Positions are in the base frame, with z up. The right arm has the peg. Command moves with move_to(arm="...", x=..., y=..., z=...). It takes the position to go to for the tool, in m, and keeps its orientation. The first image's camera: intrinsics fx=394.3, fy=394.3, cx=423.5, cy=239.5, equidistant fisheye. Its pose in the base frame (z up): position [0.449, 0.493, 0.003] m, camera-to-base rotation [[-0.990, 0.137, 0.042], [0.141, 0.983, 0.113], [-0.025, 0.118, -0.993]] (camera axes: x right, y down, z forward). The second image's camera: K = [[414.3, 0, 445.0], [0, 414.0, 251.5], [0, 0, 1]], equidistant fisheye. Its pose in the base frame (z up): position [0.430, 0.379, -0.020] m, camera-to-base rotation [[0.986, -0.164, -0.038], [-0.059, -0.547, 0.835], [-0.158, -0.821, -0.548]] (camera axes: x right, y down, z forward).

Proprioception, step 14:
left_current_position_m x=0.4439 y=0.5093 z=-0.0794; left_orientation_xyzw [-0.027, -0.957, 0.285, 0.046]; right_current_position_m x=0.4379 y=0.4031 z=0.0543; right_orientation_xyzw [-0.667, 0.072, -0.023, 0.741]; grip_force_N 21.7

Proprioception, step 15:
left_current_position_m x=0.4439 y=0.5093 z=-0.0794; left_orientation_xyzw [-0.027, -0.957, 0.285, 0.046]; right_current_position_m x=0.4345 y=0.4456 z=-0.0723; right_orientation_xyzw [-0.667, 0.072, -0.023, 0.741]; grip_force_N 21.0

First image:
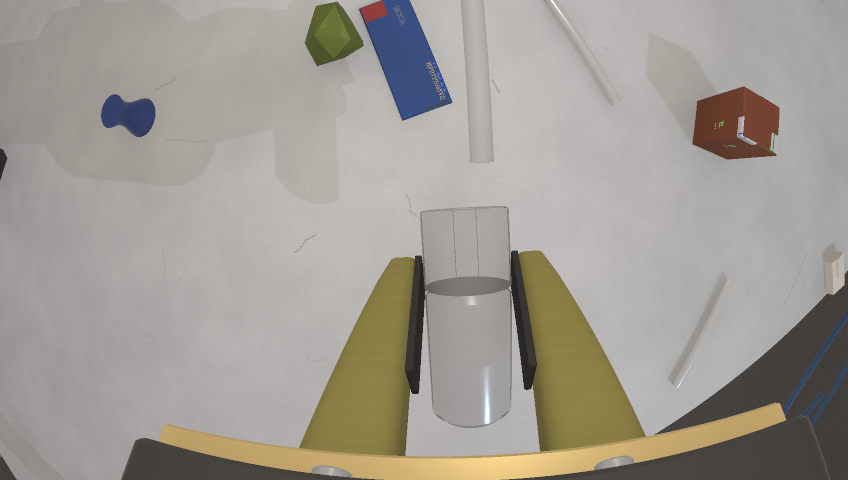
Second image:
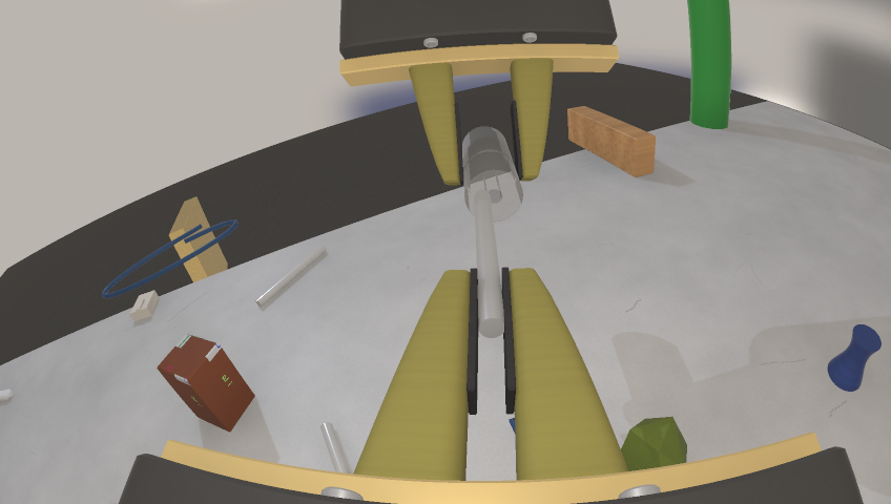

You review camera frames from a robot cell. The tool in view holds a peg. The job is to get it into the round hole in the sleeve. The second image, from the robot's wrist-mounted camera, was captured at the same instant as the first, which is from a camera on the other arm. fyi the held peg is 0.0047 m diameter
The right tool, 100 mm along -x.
move_to(arm="right", x=0.3345, y=0.4456, z=-0.0723)
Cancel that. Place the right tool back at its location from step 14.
move_to(arm="right", x=0.4379, y=0.4031, z=0.0543)
